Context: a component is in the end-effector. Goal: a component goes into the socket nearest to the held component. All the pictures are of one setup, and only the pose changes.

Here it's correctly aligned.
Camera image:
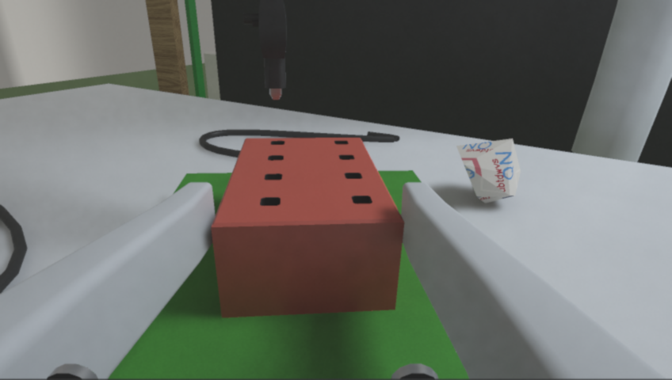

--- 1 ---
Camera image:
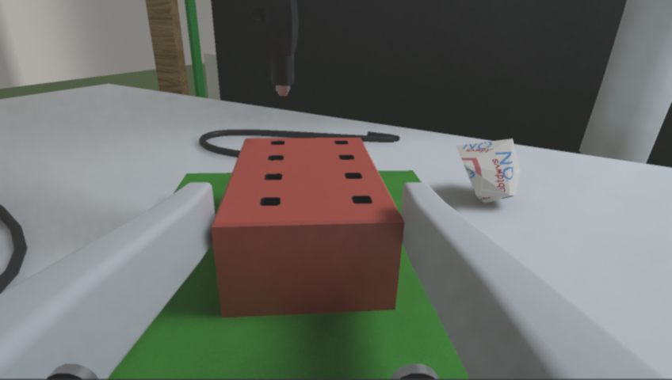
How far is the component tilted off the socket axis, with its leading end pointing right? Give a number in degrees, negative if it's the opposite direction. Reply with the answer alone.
-1
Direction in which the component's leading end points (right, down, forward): [-0.05, 0.87, 0.48]
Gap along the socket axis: 23.1 mm

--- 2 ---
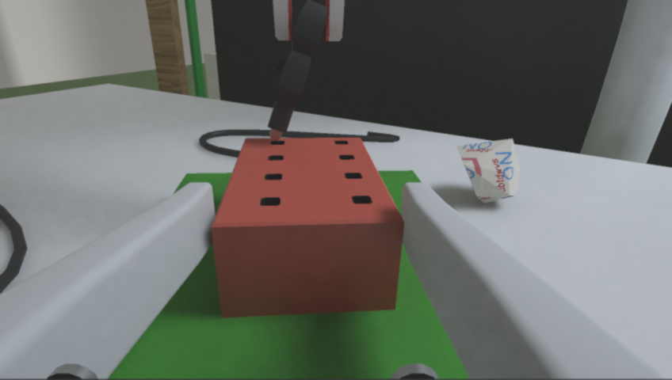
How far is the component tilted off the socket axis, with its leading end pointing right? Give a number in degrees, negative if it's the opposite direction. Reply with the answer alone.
-20
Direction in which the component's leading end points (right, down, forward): [-0.34, 0.91, 0.24]
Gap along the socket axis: 1.9 mm

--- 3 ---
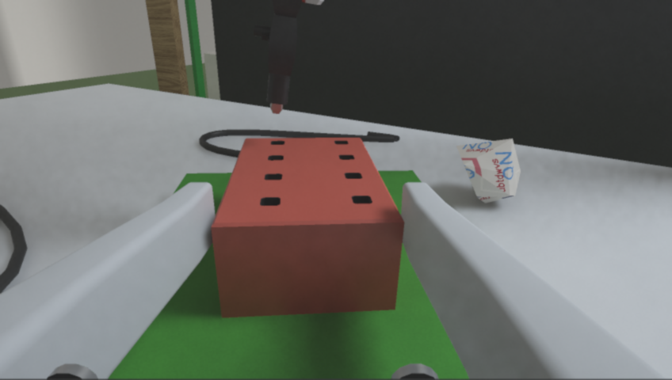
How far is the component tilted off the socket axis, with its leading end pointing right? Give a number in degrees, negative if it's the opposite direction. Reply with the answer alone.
-8
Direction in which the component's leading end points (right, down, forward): [-0.16, 0.88, 0.44]
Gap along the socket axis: 15.6 mm

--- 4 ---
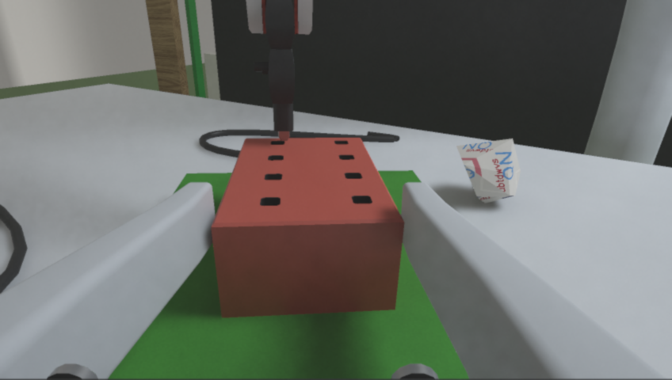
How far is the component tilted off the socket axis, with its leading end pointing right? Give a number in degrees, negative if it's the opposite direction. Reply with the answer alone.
0
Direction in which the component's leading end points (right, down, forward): [-0.02, 0.93, 0.37]
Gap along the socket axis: 1.6 mm

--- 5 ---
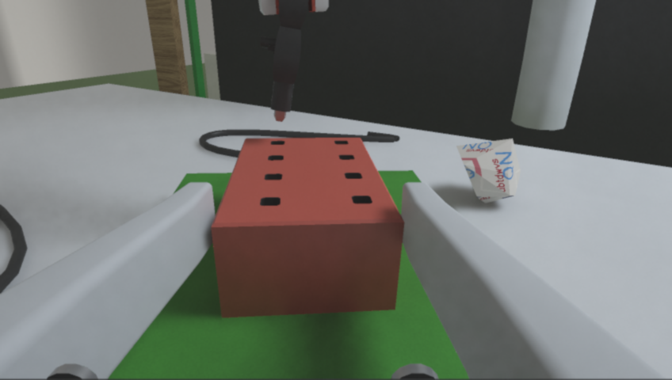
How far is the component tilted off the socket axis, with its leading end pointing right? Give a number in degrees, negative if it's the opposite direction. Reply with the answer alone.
-9
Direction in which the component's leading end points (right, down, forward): [-0.17, 0.92, 0.35]
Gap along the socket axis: 10.5 mm

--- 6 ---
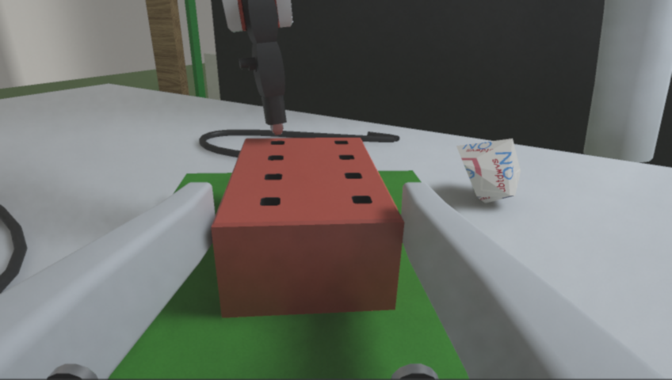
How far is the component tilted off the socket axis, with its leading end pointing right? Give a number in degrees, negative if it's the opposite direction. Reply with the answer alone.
6
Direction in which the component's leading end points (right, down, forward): [0.10, 0.94, 0.33]
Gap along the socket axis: 3.8 mm
